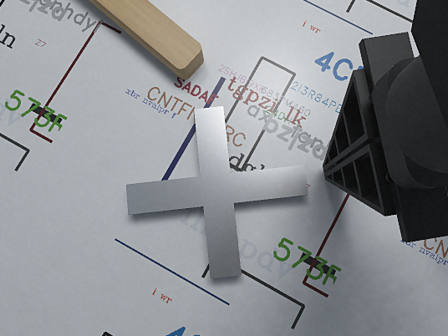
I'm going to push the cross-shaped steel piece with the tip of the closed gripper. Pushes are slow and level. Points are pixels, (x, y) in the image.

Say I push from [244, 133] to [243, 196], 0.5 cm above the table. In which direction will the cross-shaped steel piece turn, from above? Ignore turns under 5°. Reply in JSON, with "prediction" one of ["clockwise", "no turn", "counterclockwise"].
{"prediction": "clockwise"}
